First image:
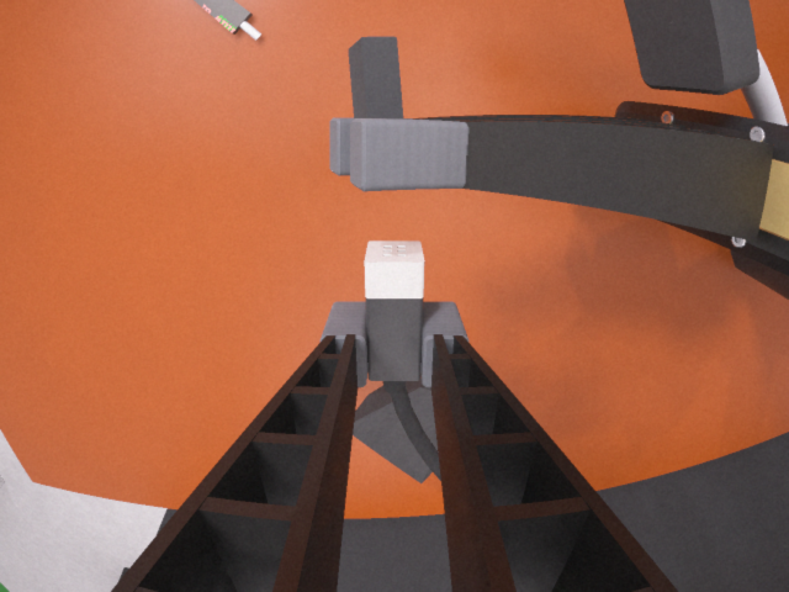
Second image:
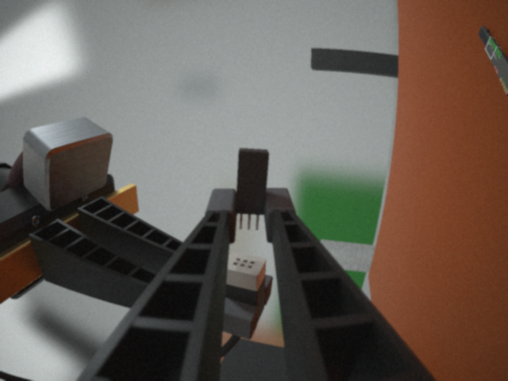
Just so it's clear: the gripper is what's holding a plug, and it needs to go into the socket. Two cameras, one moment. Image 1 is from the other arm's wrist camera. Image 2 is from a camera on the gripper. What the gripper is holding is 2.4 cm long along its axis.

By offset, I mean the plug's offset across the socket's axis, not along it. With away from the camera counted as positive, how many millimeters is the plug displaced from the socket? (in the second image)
1.6 mm
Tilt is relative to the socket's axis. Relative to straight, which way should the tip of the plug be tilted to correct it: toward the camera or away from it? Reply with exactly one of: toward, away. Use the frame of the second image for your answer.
away
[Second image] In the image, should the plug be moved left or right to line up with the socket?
Left
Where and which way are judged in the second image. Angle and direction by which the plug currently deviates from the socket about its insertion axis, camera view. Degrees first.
20° counterclockwise
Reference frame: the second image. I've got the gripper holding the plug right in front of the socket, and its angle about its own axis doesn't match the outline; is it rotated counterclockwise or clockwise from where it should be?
It's rotated 20° counterclockwise from where it should be.
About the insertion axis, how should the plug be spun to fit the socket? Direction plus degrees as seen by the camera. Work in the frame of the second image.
CW 20°
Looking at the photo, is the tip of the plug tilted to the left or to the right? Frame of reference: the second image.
To the left.
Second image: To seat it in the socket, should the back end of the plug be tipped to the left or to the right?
left
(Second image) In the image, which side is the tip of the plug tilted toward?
Left
